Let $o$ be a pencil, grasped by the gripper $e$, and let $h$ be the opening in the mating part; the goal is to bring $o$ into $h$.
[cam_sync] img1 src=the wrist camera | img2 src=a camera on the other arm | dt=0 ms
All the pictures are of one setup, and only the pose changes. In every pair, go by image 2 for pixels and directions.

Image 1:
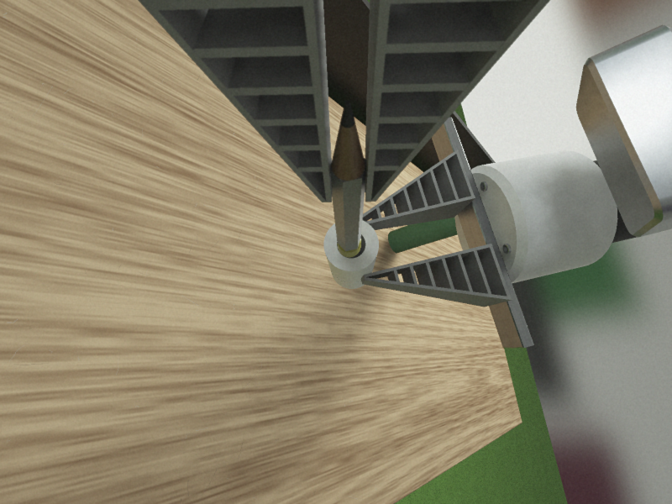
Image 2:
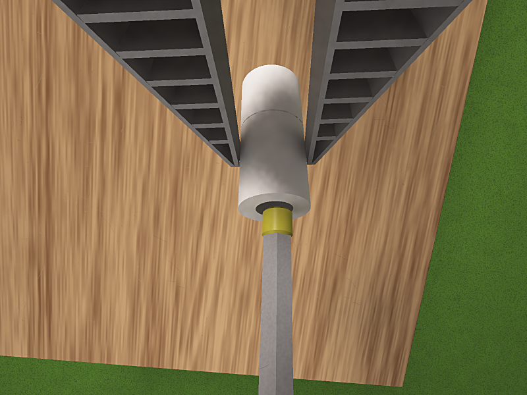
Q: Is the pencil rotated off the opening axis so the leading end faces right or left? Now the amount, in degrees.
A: right, 2°
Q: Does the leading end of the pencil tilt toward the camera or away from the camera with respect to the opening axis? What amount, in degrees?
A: away, 1°
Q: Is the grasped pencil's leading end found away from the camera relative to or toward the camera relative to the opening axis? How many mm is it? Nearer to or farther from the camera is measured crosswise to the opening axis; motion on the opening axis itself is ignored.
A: away, 1.3 mm
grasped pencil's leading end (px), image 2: (277, 211)
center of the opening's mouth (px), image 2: (274, 209)
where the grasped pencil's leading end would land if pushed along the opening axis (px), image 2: (277, 210)
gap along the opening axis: 0.3 mm

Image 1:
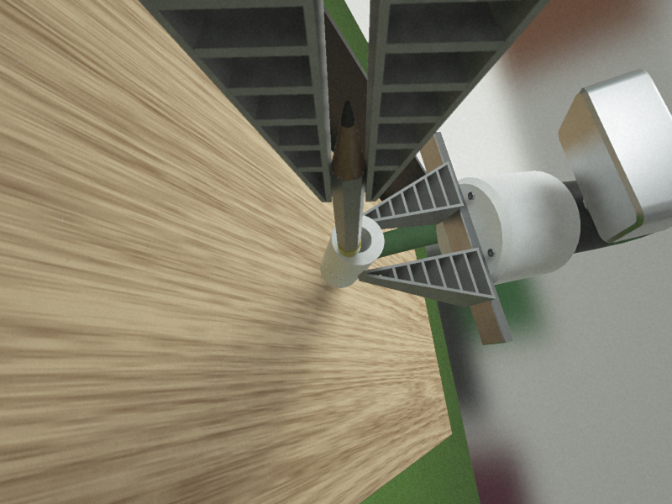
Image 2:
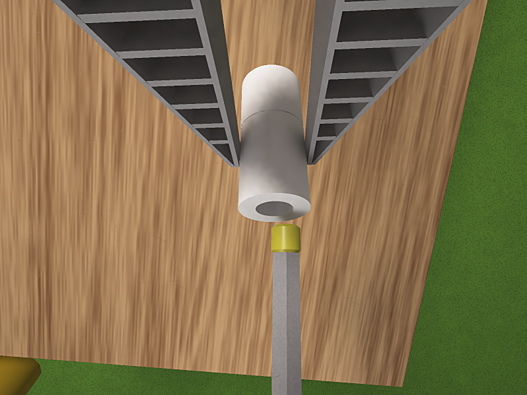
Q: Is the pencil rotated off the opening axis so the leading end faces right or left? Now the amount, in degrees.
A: right, 2°
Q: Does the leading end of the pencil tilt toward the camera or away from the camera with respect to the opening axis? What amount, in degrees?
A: toward, 10°
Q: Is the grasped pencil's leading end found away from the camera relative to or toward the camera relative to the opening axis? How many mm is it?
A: away, 6.3 mm
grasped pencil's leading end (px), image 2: (285, 225)
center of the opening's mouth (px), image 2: (274, 209)
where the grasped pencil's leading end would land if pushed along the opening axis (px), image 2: (285, 215)
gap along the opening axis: 4.1 mm

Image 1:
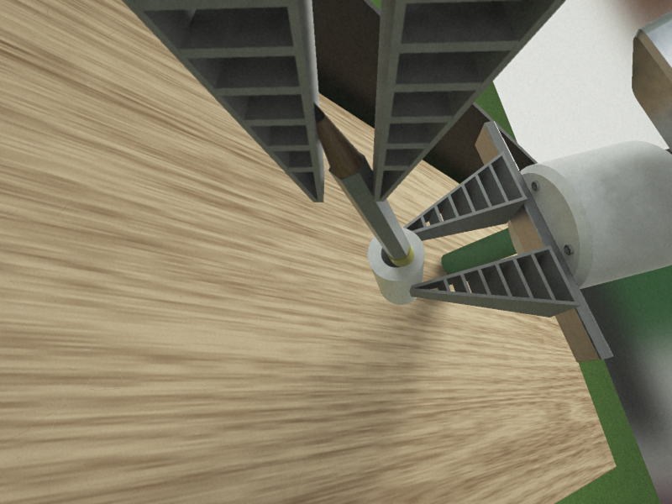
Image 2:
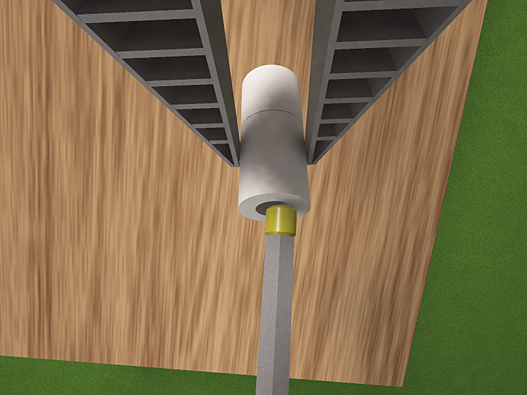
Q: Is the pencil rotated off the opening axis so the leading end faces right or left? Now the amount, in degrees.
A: right, 5°
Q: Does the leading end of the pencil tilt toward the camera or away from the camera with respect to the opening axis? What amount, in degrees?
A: toward, 9°
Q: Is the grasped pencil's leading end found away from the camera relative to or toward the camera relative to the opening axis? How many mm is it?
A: toward, 2.4 mm
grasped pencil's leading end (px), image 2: (281, 208)
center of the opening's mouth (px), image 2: (274, 209)
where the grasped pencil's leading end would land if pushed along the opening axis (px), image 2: (281, 206)
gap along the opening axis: 0.9 mm

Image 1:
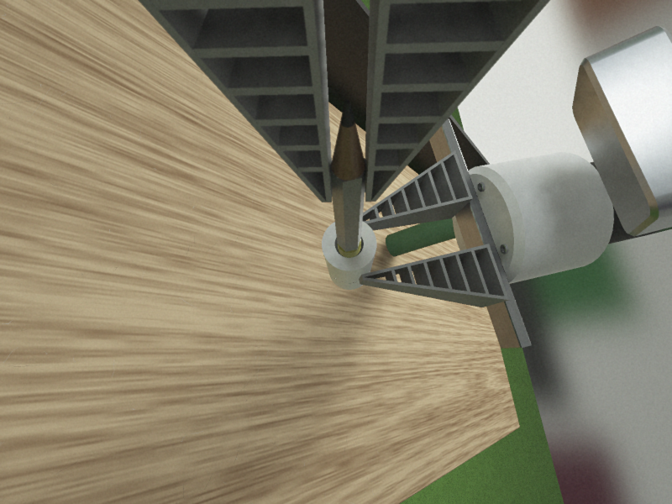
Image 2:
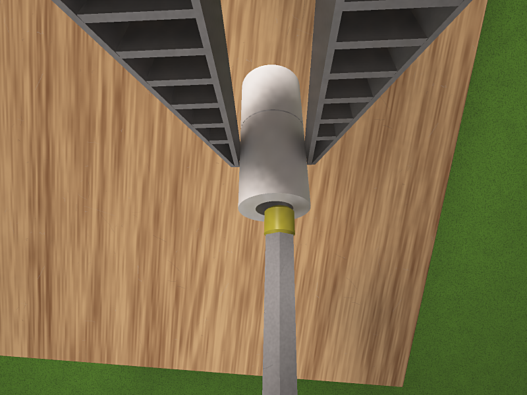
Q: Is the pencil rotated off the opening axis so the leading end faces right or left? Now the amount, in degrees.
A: right, 2°
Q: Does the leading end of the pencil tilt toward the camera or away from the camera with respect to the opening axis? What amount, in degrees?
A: 0°
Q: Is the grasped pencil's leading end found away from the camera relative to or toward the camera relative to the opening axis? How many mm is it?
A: away, 0.4 mm
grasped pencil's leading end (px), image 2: (279, 210)
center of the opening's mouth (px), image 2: (274, 209)
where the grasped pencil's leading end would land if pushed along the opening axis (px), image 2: (279, 209)
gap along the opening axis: 0.3 mm
